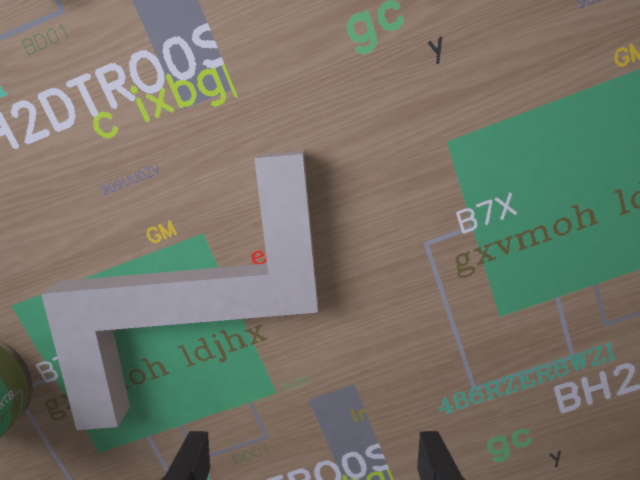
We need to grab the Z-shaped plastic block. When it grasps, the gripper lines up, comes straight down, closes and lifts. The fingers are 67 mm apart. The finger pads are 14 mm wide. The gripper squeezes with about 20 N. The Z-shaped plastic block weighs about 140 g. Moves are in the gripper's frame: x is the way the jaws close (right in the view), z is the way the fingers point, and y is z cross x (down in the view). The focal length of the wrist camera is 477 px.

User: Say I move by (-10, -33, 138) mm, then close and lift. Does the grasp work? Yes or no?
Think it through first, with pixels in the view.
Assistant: Open fingertips: (240, 236) and (355, 237)
Their height above the table: 10 mm
Way in: clear.
The fingers overlap it by 10 mm from their tips.
Width at the pads: 26 mm
Once gripped, the pads press on it head-on.
Weight: about 140 g
Center of mass: (185, 296), 73 mm horizontally from the middle of where it's gripped
The pads can hold that.
Answer: Yes

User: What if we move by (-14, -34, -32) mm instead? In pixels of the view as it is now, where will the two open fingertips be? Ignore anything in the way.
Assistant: (115, 421) and (397, 422)

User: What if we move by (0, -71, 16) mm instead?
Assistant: (208, 222) and (421, 224)
